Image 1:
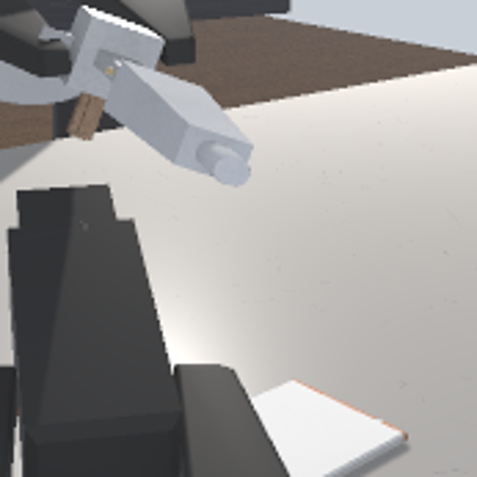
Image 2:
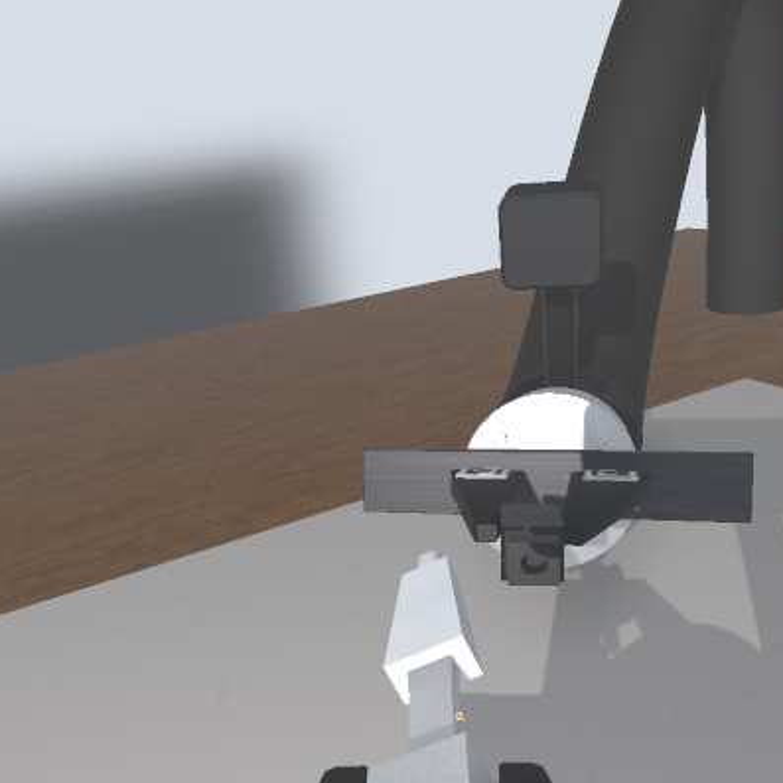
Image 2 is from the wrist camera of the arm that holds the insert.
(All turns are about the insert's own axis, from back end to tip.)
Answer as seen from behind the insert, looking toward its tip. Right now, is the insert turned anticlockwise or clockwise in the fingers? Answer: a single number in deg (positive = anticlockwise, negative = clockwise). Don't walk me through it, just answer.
24

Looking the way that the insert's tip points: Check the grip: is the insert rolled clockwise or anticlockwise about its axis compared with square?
anticlockwise

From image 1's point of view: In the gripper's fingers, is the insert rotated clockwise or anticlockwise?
clockwise
